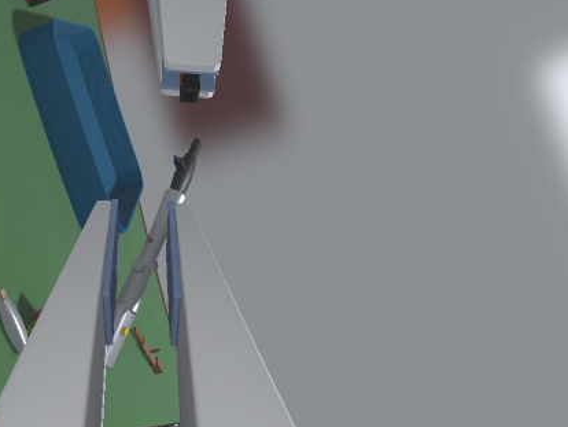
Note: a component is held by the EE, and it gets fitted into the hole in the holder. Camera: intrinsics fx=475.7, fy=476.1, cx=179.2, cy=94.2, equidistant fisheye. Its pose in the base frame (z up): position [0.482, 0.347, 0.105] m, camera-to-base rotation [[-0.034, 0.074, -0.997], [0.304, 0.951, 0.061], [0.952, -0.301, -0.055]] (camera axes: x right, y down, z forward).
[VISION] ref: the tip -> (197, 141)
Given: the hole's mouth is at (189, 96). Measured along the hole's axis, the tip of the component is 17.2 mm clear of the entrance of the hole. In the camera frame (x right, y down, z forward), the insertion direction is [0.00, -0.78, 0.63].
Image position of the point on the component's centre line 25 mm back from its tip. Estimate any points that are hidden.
(167, 213)
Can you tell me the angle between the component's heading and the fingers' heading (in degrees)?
34°
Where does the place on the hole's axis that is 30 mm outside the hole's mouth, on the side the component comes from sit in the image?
(191, 180)
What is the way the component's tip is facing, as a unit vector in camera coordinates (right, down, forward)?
[0.35, -0.71, 0.61]
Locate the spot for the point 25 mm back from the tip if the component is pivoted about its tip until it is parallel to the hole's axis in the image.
(199, 219)
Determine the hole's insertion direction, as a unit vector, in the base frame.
[-0.68, -0.70, 0.20]
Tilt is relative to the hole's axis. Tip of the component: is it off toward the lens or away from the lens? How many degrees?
Away from the lens, 3°
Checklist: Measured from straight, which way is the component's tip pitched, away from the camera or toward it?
The tip is pitched 3° away from the camera.
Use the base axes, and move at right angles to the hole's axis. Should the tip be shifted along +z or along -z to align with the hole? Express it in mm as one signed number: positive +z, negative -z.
-2.0
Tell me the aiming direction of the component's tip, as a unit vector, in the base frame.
[-0.68, -0.53, 0.51]
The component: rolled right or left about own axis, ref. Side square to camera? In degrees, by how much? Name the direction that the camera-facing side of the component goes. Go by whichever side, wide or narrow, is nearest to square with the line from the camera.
Unclear from this view: probably between 32° left and 13° right. A closer look or another angle would help.
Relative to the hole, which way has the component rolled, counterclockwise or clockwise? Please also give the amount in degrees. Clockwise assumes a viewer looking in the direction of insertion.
Can't tell exactly from this view: somewhere between 12° counterclockwise and 57° counterclockwise. I'd look again from closer, or from another side.
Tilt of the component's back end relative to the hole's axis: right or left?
left
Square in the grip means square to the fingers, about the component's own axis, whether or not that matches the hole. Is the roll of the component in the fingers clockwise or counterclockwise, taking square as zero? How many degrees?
Can't tell exactly from this view: somewhere between 1° clockwise and 43° counterclockwise. A closer look or another angle would help.
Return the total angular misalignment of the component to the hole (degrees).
20°
